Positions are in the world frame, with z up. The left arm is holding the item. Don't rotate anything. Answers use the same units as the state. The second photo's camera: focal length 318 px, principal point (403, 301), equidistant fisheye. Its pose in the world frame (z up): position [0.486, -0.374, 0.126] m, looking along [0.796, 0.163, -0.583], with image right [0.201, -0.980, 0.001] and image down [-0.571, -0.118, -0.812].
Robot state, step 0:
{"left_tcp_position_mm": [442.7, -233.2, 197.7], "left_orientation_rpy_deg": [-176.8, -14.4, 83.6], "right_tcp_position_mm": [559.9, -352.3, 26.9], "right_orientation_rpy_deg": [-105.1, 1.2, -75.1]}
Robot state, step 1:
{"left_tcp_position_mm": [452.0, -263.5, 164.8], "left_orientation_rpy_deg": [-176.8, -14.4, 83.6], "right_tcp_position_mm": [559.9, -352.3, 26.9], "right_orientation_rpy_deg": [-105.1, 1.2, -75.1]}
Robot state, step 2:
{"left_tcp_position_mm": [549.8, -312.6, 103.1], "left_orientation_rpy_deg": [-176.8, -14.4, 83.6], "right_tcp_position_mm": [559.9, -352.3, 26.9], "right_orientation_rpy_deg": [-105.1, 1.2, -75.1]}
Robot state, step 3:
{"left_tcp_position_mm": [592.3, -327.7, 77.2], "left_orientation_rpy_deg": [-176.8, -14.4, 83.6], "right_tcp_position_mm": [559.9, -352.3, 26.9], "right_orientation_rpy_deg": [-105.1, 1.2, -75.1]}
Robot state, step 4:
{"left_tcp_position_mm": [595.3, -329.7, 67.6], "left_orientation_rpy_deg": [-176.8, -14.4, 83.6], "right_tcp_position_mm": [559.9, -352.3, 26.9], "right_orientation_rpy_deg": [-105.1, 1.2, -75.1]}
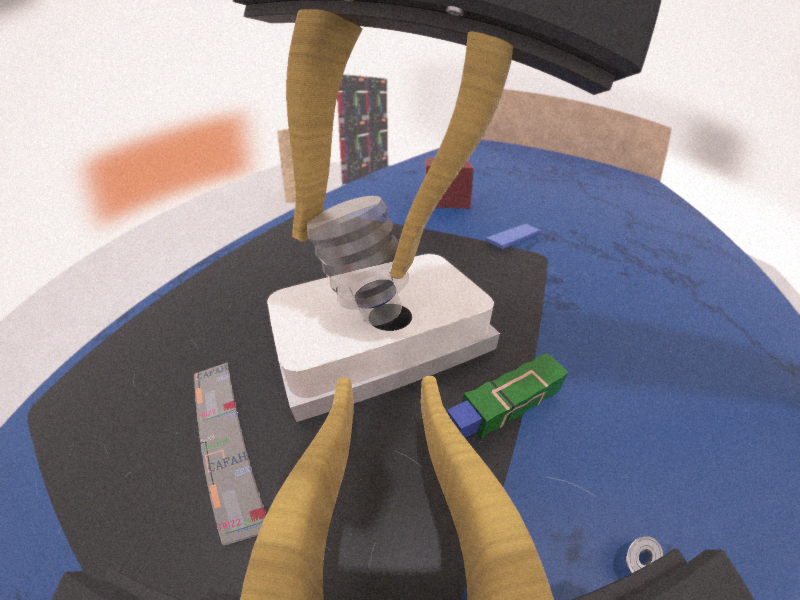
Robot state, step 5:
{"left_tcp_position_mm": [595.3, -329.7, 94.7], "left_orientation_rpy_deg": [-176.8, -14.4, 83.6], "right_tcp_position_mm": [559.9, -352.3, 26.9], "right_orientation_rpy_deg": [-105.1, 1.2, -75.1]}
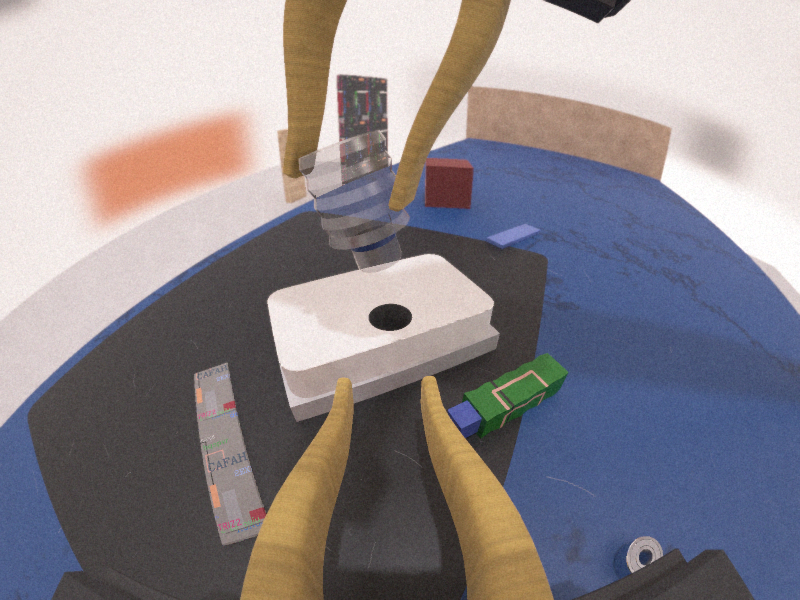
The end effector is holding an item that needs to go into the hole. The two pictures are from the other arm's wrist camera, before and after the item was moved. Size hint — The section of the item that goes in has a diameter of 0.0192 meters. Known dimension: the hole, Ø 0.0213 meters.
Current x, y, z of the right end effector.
[559.9, -352.3, 26.9]
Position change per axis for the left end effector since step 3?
[3.0, -2.0, 17.5]
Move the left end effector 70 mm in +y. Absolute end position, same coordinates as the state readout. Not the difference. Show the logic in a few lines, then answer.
Now at [595.3, -329.7, 94.7]
Move by [0.0, 70.0, 0.0]
x: 595.3 + 0.0 = 595.3
y: -329.7 + 70.0 = -259.7
z: 94.7 + 0.0 = 94.7
So: [595.3, -259.7, 94.7]
